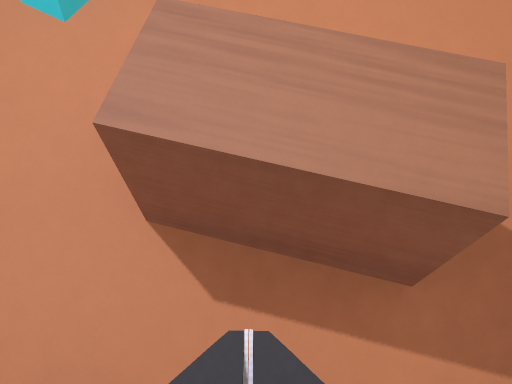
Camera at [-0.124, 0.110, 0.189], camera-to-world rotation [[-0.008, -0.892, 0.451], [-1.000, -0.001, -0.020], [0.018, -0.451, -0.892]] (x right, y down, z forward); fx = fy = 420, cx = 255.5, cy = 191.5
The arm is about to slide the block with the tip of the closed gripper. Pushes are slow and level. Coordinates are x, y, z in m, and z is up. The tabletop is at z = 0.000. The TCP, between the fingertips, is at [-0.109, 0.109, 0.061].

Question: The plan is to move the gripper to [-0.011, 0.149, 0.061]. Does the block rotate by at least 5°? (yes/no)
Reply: yes

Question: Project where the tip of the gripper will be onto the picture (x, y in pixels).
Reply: [147, 79]

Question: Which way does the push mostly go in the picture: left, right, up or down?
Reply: up

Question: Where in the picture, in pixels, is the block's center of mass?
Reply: [297, 155]

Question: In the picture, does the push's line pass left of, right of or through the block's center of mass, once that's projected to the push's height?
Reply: Left of it

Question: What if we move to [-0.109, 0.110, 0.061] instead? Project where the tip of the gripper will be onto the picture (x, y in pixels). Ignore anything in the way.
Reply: [246, 344]
